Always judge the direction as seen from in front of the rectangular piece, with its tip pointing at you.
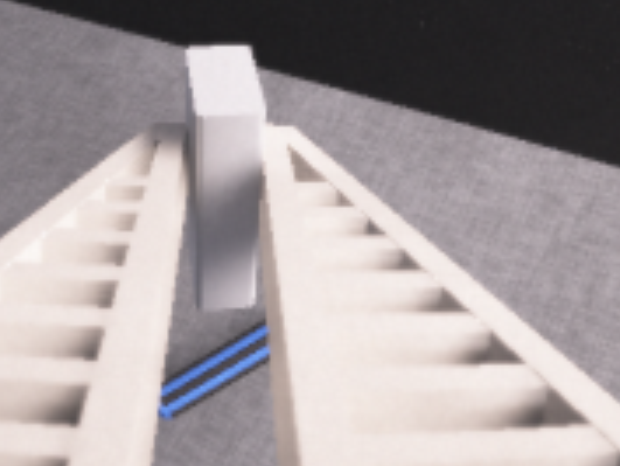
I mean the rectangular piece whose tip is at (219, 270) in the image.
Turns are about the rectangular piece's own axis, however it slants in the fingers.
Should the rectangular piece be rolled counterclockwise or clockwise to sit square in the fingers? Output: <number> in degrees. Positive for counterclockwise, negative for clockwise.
8

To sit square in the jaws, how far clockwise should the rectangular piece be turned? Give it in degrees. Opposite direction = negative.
-8

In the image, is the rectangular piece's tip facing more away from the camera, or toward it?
away
